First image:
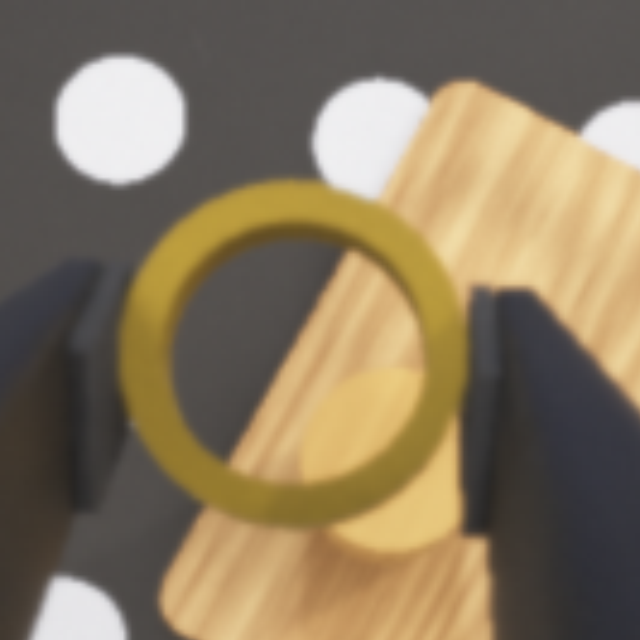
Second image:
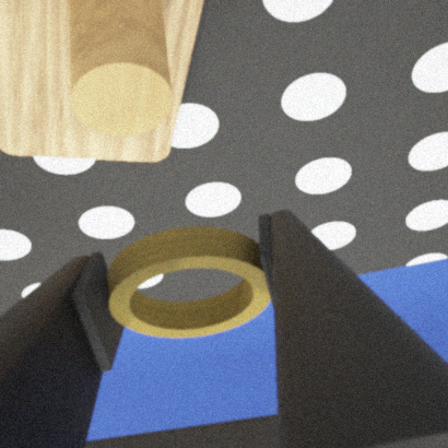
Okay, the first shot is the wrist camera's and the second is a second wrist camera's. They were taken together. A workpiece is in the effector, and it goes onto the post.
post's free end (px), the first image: [391, 458]
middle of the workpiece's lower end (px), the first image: [296, 363]
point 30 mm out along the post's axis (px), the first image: [399, 419]
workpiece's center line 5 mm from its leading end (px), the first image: [294, 351]
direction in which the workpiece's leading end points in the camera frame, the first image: [-0.01, 0.15, 0.99]
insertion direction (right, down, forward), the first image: [-0.01, 0.15, 0.99]
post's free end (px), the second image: [122, 101]
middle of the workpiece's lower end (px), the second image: [188, 271]
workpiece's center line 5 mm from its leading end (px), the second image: [191, 297]
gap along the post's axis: 40.1 mm
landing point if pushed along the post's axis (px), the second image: [169, 100]
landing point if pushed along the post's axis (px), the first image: [311, 429]

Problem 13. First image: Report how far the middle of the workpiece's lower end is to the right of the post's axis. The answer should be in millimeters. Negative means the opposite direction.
-8.8

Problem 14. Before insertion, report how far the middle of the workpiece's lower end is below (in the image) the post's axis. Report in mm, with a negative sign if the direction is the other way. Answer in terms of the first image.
-3.2

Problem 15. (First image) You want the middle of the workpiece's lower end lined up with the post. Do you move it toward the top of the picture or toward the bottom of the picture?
down

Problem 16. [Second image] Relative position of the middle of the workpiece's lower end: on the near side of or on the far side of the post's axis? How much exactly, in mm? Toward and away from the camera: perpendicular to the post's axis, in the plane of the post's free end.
far side, 0.4 mm
